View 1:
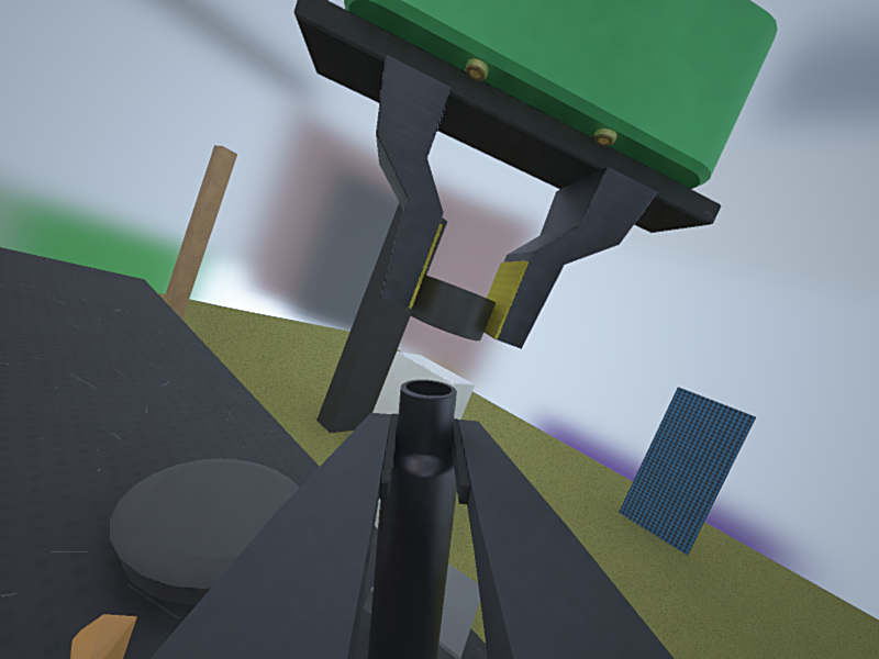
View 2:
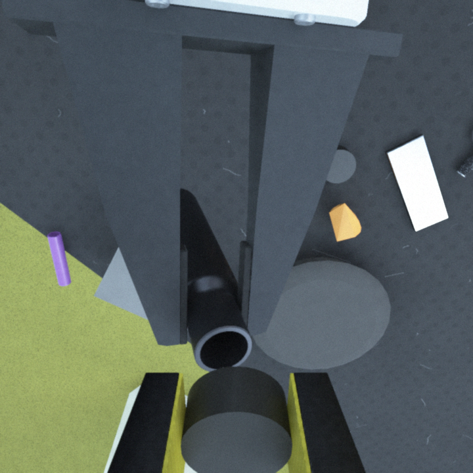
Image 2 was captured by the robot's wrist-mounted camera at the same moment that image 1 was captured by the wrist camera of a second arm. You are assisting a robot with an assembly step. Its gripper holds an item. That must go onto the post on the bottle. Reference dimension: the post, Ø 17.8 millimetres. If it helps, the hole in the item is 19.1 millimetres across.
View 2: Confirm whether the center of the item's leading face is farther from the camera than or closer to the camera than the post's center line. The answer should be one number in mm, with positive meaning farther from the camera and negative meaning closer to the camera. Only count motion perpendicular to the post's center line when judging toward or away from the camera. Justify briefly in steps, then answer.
View 2: leading end at (236, 401), post at (224, 350)
View 1: leading end at (443, 326), post at (428, 387)
Let g be the gap along the axis, d the offset away from view 2's camera, and s the offset to the right in view 2
s ≈ -1.2 mm
In view 2 it looks 12.0 mm out along the axis: 0.72 g + 0.7 d = 12.0
In view 1 it looks 18.3 mm out along the axis: 0.95 g + 0.3 d - 0.11 s = 18.3
Solving: g = 20.3 mm, d = -3.7 mm
Answer: -3.7
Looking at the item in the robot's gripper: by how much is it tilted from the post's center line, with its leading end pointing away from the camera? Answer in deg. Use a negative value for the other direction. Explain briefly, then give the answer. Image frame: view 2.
Leading end at (236, 401)
10 mm back along its center line: (236, 440)
If it were straight, that would be at (248, 439)
The difference has a component of 1.8 px closer to the camera
At about 2.77 px/mm, that's 1.8 / 2.77 = 0.6 mm
Its back end leans asin(0.6 / 10) = 3° that way, so its leading end points farther from the camera
Answer: 3
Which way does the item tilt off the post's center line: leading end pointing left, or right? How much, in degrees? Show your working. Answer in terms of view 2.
Leading end at (236, 401)
10 mm back along its center line: (236, 440)
If it were straight, that would be at (248, 439)
The difference has a component of 12.1 px left
At about 4.67 px/mm, that's 12.1 / 4.67 = 2.6 mm
Its back end leans asin(2.6 / 10) = 15° that way, so its leading end points right
Answer: 15° right
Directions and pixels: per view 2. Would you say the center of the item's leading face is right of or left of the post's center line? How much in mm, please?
1.2 mm left
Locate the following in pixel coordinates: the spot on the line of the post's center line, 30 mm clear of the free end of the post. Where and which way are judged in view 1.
(438, 292)
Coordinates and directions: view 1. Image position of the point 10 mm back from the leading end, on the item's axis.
(455, 294)
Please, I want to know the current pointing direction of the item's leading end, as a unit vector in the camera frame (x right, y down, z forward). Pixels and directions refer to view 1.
[-0.36, 0.93, 0.12]
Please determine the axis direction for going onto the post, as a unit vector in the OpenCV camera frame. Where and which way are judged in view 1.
[-0.10, 0.98, 0.16]
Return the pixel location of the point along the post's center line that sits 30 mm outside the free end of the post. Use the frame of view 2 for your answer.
(256, 445)
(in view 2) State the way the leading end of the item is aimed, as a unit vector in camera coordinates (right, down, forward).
[0.00, -0.45, 0.89]
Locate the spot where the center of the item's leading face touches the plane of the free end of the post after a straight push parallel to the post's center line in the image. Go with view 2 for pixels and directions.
(217, 343)
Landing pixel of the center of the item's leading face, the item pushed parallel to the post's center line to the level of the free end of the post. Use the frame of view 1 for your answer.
(436, 391)
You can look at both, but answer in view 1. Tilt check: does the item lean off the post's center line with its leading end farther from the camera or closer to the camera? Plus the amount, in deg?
2° closer
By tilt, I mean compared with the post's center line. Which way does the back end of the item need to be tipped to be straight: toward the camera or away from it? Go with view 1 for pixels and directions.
The back end needs to be tipped toward the camera.
